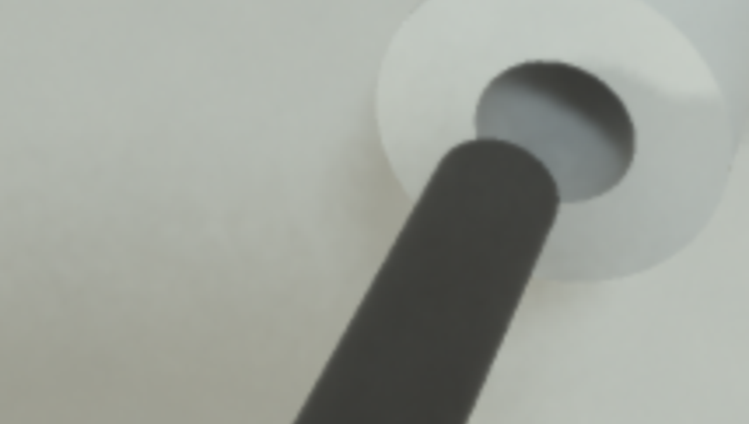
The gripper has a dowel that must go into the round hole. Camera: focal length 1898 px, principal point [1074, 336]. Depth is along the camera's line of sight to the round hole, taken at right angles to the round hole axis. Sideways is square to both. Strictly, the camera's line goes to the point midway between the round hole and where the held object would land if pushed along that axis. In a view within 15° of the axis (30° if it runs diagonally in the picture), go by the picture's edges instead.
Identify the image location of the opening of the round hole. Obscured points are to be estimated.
[555, 133]

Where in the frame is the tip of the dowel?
[500, 185]

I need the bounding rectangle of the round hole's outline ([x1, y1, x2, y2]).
[475, 60, 635, 202]

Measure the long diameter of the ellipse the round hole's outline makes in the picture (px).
166

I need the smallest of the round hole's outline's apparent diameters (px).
136

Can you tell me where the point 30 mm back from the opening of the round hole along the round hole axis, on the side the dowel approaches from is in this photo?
[431, 388]

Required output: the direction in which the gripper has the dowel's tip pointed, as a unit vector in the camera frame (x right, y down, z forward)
[-0.01, -0.56, 0.83]

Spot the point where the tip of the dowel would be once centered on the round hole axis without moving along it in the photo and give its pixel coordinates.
[544, 154]

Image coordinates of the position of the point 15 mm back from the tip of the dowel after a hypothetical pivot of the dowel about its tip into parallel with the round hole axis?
[438, 306]

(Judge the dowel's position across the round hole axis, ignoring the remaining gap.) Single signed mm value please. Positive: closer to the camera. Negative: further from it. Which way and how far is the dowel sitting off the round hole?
-4

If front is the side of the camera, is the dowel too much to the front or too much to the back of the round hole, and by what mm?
Too much to the back, 4 mm.
